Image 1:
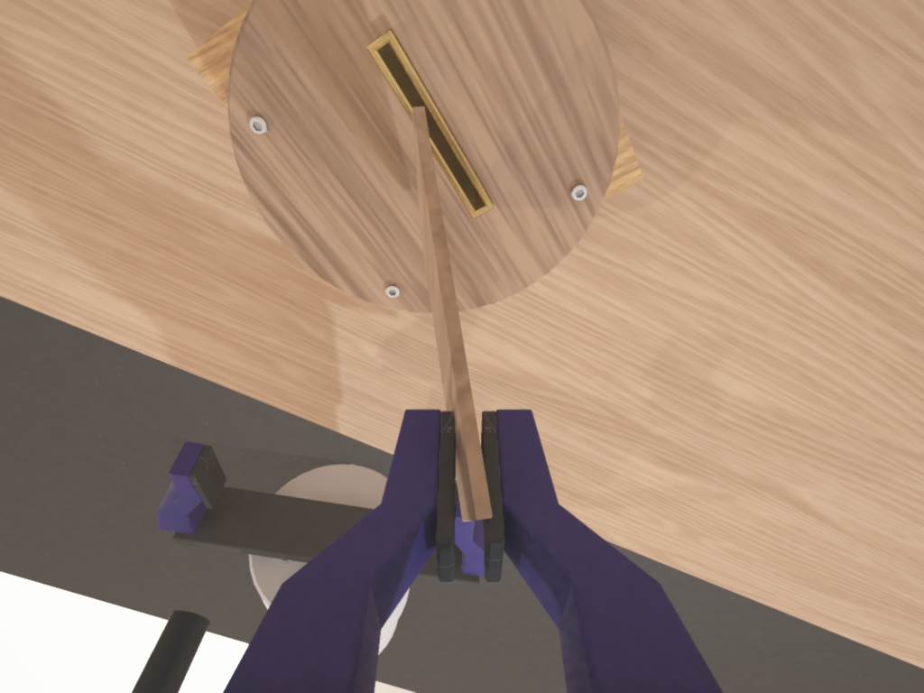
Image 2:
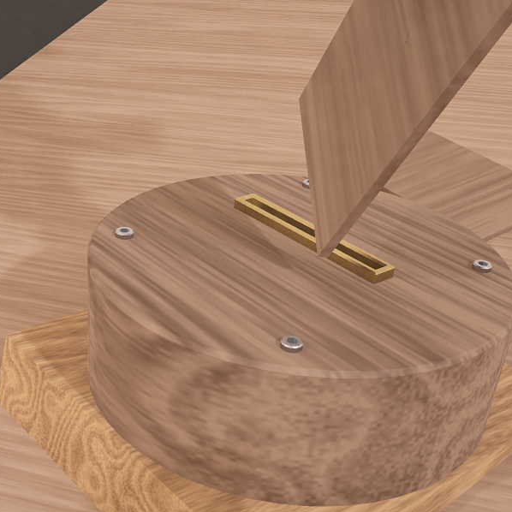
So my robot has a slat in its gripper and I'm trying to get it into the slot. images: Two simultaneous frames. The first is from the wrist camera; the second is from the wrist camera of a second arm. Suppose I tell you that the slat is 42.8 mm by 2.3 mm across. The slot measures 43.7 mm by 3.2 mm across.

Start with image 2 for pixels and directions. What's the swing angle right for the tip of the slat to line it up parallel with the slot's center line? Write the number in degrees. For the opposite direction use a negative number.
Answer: 17
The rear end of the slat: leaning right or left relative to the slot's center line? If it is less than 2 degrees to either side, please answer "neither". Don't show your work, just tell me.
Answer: right
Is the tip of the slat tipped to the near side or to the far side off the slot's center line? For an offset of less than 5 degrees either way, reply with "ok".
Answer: far side
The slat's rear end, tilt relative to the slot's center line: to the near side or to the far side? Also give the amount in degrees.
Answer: near side, 28 degrees
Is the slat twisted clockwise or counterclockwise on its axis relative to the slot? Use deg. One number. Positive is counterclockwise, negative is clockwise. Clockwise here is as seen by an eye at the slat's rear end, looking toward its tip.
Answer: -31
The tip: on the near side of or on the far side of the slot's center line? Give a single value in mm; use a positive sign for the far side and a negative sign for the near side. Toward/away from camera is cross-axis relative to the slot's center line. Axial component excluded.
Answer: -5.6
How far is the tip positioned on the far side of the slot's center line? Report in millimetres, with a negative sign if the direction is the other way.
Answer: -5.6
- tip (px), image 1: (421, 180)
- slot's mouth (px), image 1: (436, 135)
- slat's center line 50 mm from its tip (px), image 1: (454, 395)
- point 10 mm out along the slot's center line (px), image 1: (434, 149)
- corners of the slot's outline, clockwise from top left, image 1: (376, 51), (388, 42), (485, 206), (475, 212)
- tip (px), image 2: (312, 174)
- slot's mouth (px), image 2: (309, 229)
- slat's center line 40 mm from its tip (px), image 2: (397, 43)
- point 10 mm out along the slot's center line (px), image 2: (315, 189)
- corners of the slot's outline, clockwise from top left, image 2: (243, 198), (253, 196), (384, 264), (375, 268)
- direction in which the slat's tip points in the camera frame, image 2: [-0.29, 0.46, 0.84]
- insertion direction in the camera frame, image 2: [-0.07, 0.86, 0.50]
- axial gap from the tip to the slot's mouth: 15.6 mm
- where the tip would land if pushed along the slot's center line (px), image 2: (303, 238)
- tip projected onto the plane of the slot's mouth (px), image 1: (425, 156)
